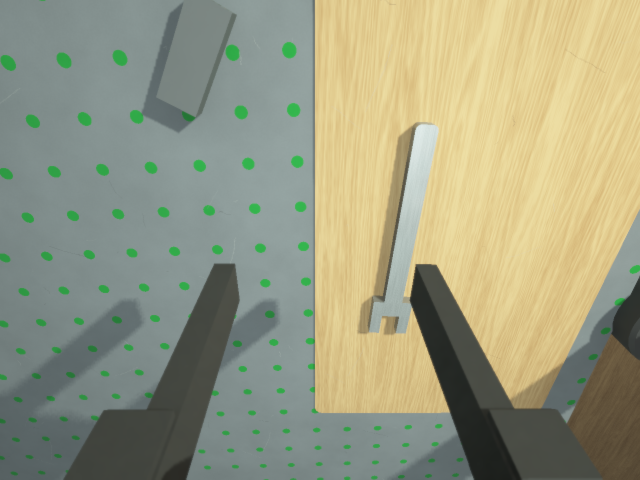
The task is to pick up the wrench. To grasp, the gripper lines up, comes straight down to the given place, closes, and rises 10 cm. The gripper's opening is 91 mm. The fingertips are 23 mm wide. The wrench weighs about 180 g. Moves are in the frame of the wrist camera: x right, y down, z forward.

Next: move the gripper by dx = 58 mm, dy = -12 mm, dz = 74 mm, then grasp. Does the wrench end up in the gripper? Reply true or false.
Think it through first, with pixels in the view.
Open fingertips: [340, 253] and [463, 254]
Their height above the table: 11 mm
Way in: clear.
Between the pads: nothing. They close 2 mm short of it.
Answer: false
